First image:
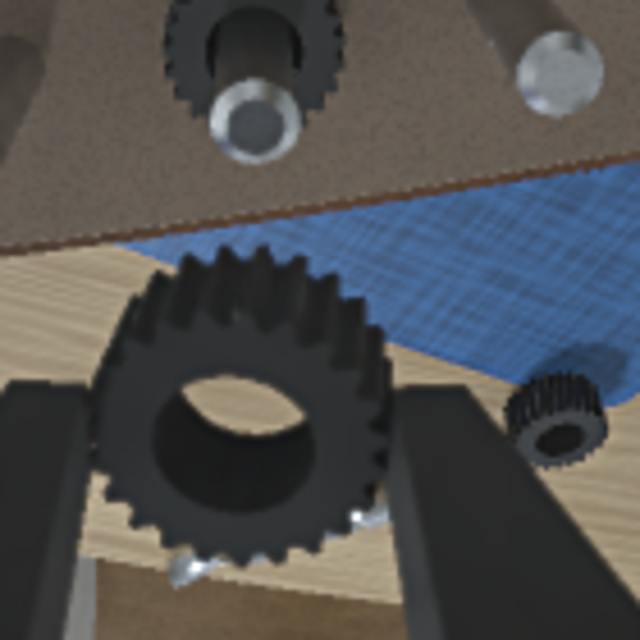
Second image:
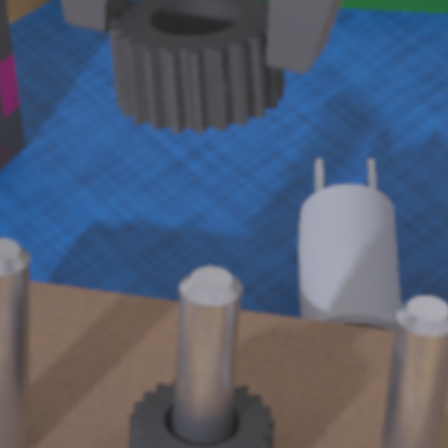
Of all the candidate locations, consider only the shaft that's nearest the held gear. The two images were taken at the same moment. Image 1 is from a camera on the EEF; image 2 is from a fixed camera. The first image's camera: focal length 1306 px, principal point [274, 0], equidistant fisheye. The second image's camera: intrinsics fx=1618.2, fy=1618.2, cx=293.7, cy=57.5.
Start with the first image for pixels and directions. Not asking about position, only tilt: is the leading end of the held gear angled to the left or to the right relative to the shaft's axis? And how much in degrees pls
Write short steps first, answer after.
Leading end at [251, 370]
10 mm back along its center line: [237, 427]
If it were straight, that would be at [251, 428]
The difference has a component of 14.1 px to the left
At about 11.54 px/mm, that's 14.1 / 11.54 = 1.2 mm
Its tail end leans asin(1.2 / 10) = 7° that way, so its leading end points to the right
Answer: 7° right
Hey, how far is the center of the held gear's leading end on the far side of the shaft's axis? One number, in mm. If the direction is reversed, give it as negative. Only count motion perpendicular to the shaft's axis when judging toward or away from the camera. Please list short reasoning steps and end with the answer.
The first image: leading end at [251, 370], shaft at [255, 127]
The second image: leading end at [200, 94], shaft at [211, 278]
Let g be the gap along the axis, d the offset away from the first image's camera, and s the offset to the right in the first image
s ≈ -0.8 mm
In the first image it looks 22.9 mm out along the axis: 0.34 g + 0.94 d + 0.01 s = 22.9
In the second image it looks 28.5 mm out along the axis: 0.82 g - 0.55 d - 0.16 s = 28.5
Solving: g = 41.0 mm, d = 9.5 mm
Answer: 9.5
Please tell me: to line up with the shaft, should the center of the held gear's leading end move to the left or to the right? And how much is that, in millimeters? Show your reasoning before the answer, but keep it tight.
Leading end at [251, 370], shaft at [255, 127]
Gap along the axis ≈ 41.0 mm
Pushed straight on, it lands at [249, 201]
Its miss has a component of 6.6 px to the left
Scale that way ≈ 8.25 px/mm
Offset = 6.6 / 8.25 = 0.8 mm
Answer: 0.8 mm right
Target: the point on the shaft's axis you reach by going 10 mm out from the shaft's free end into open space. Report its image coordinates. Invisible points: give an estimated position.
[256, 157]
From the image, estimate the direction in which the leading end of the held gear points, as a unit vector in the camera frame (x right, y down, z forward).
[0.10, -0.24, 0.96]
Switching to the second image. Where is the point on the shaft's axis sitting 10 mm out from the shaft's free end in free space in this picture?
[214, 230]
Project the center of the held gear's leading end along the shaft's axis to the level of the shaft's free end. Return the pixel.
[188, 308]
